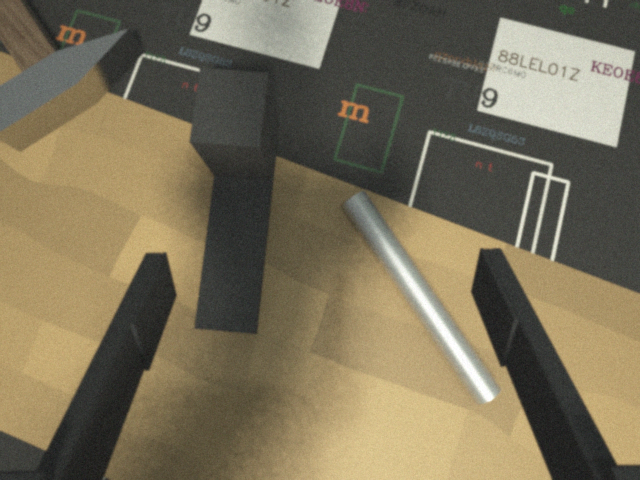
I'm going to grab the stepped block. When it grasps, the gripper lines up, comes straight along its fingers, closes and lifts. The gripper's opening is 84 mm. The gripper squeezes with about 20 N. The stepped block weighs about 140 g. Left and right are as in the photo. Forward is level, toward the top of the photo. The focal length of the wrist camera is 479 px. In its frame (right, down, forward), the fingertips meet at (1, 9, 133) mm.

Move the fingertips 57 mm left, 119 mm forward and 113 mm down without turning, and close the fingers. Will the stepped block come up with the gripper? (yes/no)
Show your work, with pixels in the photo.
Open fingertips: (144, 83) and (296, 80)
Their height above the table: 70 mm
Way in: clear.
The fingers overlap it by 9 mm from their tips.
Width at the pads: 38 mm
Once gripped, the pads press on it about 5° from head-on.
Weight: about 140 g
Center of mass: (238, 166)
The pads can hold that.
Answer: yes
